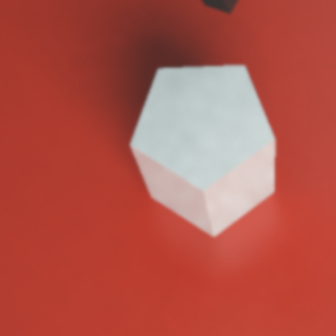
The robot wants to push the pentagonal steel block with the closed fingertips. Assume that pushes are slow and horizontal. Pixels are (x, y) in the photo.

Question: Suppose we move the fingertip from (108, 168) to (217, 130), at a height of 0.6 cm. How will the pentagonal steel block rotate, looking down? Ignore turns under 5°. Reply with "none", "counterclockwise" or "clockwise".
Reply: clockwise
